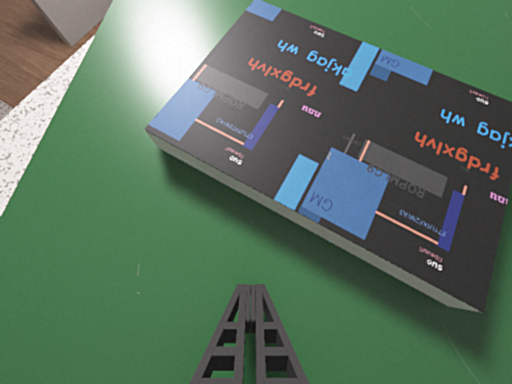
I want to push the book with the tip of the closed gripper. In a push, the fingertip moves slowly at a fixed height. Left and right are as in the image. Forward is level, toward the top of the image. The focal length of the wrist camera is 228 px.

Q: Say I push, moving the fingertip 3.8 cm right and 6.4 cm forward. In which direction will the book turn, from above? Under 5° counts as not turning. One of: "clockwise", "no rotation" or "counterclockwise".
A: no rotation

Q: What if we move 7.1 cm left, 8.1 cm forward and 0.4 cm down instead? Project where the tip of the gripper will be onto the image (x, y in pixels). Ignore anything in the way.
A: (141, 153)
